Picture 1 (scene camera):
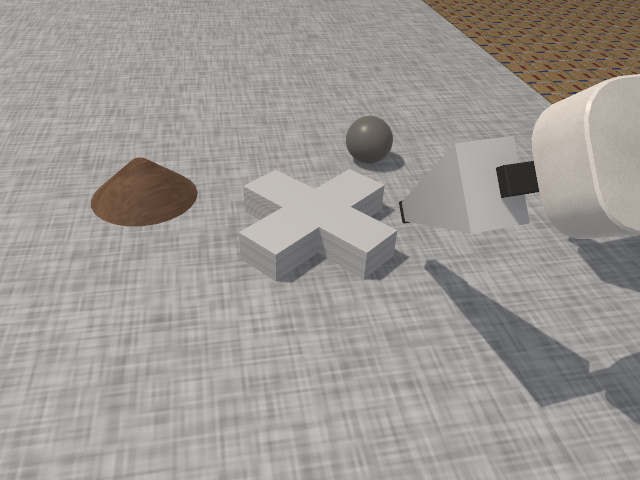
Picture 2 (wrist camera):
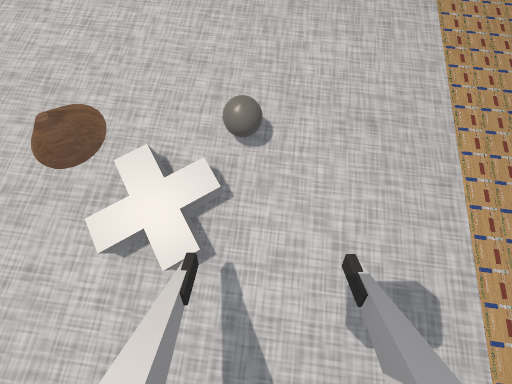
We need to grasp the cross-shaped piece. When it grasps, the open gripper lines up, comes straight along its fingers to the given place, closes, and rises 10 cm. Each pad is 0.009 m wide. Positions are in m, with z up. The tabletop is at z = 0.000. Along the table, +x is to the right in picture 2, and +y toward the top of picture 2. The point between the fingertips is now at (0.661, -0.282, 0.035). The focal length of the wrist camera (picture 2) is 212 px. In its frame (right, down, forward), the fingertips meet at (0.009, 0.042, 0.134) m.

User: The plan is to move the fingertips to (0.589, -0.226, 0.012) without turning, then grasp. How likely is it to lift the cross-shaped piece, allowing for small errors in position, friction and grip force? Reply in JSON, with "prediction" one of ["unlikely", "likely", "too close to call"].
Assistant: {"prediction": "too close to call"}
